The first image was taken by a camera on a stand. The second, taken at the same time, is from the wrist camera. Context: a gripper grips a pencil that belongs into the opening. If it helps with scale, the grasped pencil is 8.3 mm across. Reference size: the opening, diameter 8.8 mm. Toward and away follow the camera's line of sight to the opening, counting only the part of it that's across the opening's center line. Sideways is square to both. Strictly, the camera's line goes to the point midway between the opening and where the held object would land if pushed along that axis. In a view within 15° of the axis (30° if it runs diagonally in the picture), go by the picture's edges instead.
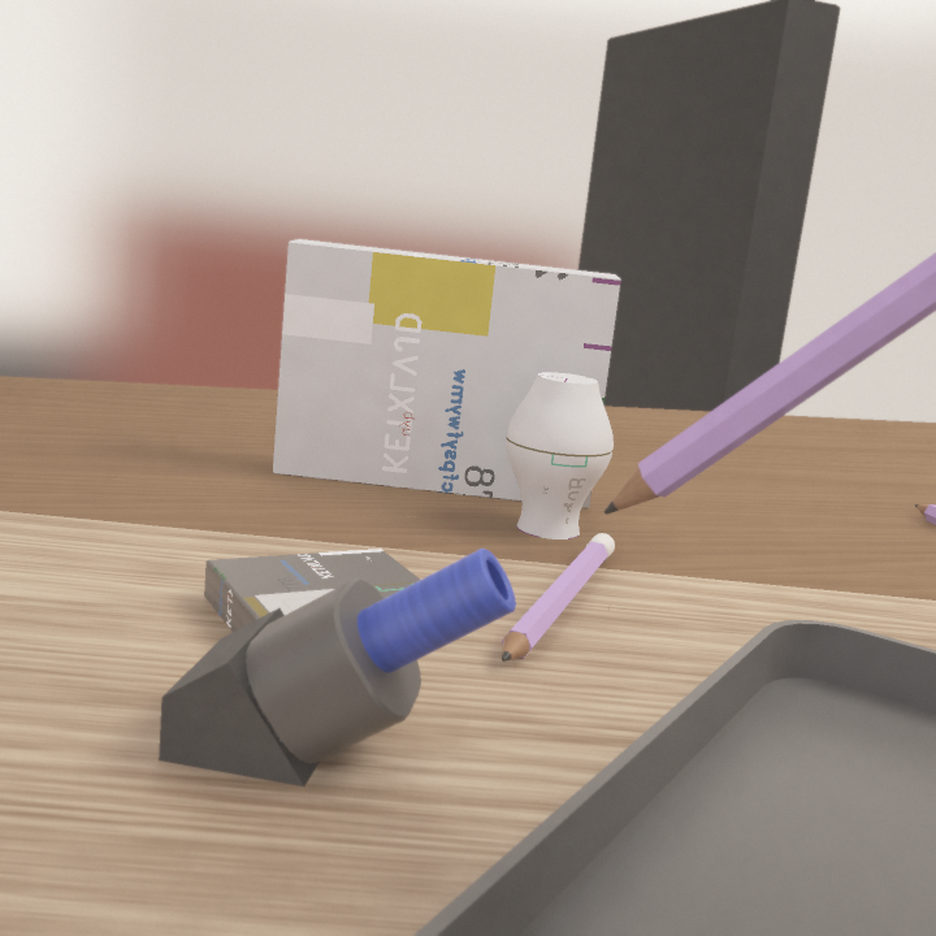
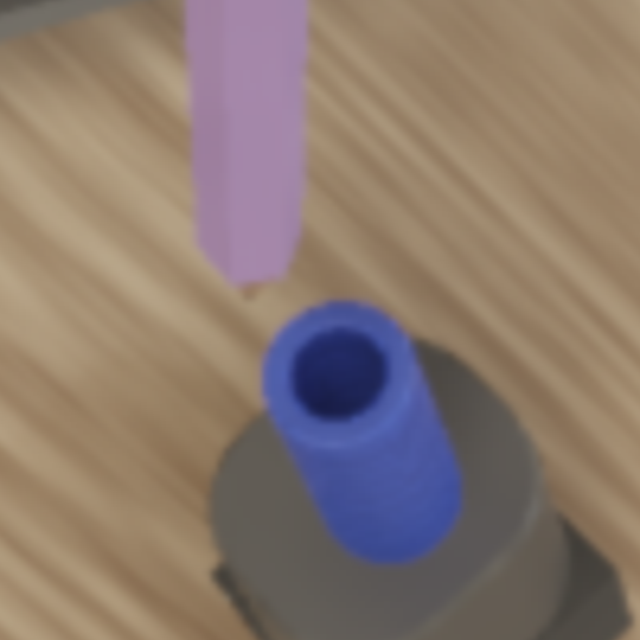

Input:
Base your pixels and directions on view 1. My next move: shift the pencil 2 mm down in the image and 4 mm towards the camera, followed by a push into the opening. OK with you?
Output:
No. Tilt the pencil's rear end 7° down in the image and 9° away from the camera, pivoting on its leading end. Then make that move, and slide it straight in.
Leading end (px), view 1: [605, 512]
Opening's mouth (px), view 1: [499, 579]
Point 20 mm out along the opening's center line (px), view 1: [589, 533]
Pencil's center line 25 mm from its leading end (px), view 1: [710, 439]
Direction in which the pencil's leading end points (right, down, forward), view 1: [-0.74, 0.56, 0.37]
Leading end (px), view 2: [250, 296]
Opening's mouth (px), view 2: [336, 370]
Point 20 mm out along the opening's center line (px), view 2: [293, 271]
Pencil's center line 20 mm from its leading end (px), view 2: [248, 190]
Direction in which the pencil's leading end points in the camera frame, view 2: [0.02, 0.57, 0.82]
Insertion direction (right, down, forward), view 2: [0.22, 0.60, 0.77]
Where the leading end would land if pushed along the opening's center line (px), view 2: [306, 413]
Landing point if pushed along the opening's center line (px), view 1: [499, 567]
